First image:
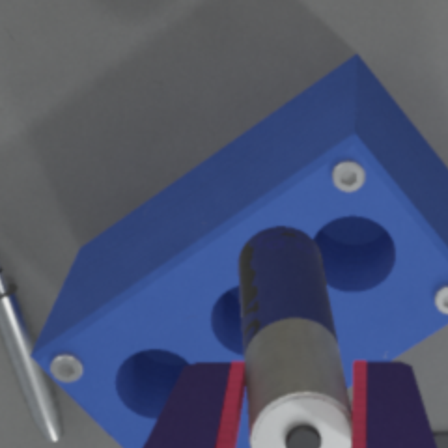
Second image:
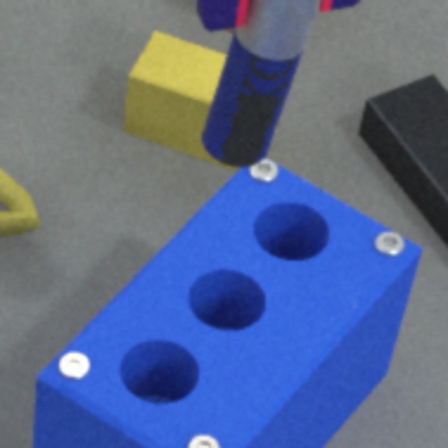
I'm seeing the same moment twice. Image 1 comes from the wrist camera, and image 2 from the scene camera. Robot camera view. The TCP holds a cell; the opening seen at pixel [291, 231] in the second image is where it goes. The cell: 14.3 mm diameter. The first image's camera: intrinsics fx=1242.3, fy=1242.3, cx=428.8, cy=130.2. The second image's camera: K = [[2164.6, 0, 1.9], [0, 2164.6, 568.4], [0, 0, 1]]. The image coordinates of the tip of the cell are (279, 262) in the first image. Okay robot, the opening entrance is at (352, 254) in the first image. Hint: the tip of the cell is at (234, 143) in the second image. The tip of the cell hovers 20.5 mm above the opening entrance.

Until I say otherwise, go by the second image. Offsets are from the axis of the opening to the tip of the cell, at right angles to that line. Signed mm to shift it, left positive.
-15.2 mm
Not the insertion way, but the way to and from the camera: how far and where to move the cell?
3.1 mm closer to the camera
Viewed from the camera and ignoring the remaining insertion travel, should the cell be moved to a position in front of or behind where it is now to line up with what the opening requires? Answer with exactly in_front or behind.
in_front
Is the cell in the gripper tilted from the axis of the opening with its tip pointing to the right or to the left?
left
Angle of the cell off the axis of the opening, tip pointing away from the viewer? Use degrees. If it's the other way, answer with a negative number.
-3
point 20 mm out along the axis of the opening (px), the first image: (351, 308)
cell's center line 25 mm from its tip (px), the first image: (289, 339)
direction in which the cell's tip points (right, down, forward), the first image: [-0.17, -0.38, 0.91]
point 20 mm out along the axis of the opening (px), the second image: (304, 168)
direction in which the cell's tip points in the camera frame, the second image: [-0.15, 0.54, 0.83]
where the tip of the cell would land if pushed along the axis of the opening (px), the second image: (223, 208)
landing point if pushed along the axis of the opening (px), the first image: (287, 209)
